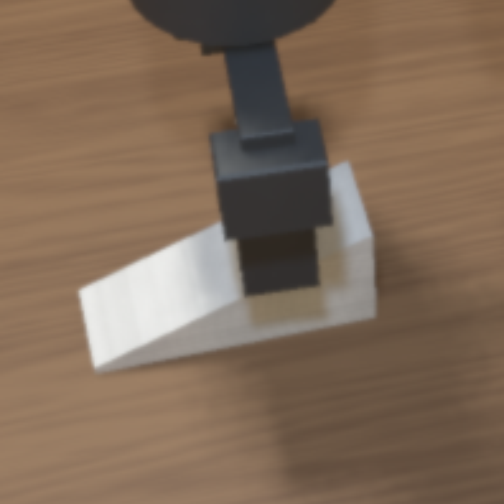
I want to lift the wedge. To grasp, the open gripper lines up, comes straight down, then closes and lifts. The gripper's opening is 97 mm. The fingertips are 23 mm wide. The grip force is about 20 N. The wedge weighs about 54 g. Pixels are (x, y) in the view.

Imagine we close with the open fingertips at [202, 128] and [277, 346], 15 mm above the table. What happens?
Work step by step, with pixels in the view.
Way in: clear.
The fingers overlap it by 14 mm from their tips.
Width at the pads: 31 mm
Once gripped, the pads press on it head-on.
Weight: about 54 g
Center of mass: [264, 272], 3 mm horizontally from the middle of where it's gripped
The pads can hold that.
Answer: It's held firmly, and lifts cleanly.
